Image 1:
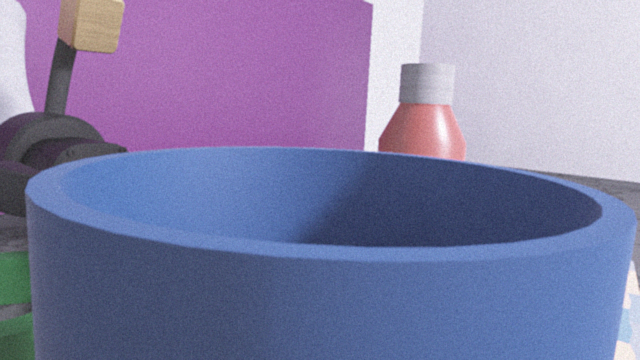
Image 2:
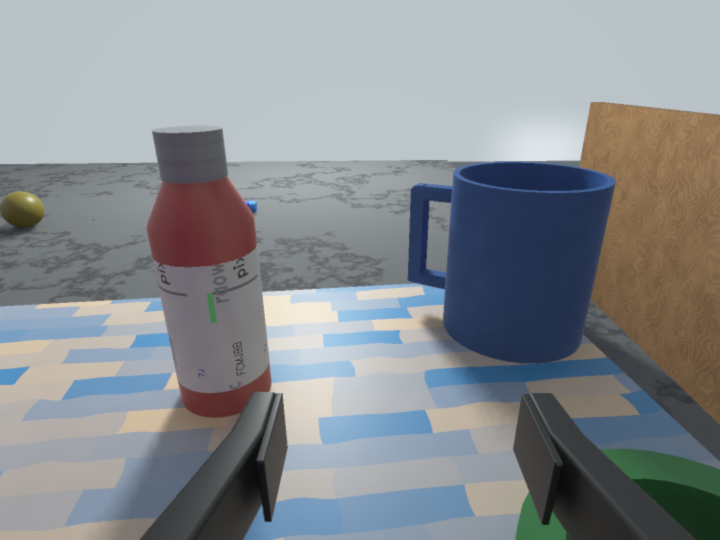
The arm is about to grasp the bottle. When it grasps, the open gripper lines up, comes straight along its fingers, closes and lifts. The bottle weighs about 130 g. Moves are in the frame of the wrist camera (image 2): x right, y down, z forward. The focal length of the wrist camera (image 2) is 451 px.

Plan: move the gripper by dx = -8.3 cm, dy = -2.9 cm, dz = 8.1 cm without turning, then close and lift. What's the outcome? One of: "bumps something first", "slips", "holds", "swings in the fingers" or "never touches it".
holds

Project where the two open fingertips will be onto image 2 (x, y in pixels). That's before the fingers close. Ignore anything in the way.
[140, 303] and [283, 303]

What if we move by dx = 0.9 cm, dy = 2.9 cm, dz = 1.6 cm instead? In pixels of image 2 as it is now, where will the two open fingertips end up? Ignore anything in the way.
[320, 489] and [526, 491]

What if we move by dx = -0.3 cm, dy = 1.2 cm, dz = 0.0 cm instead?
[277, 459] and [508, 461]

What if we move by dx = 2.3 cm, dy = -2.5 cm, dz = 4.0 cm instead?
[360, 323] and [539, 323]

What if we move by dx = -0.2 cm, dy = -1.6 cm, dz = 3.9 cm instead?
[298, 344] and [477, 345]

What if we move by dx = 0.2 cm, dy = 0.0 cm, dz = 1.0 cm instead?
[295, 410] and [511, 411]

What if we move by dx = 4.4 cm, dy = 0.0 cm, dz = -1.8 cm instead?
[441, 443] and [710, 444]

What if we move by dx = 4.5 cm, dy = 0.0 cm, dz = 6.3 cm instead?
[410, 372] and [568, 373]
